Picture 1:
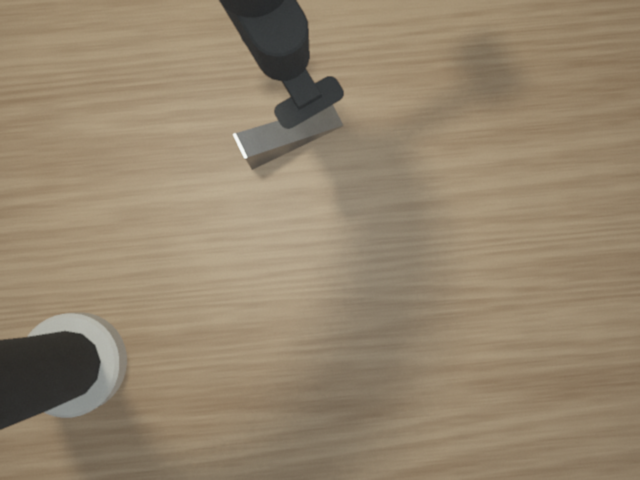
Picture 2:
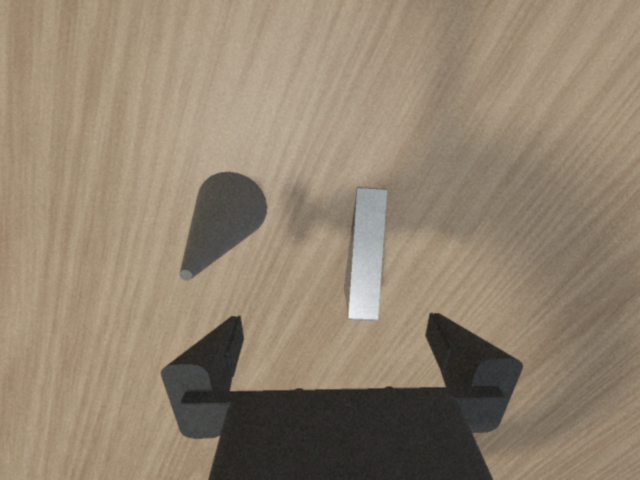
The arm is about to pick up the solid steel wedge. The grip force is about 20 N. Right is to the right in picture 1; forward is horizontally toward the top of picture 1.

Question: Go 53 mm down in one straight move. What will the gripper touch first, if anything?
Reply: Nothing
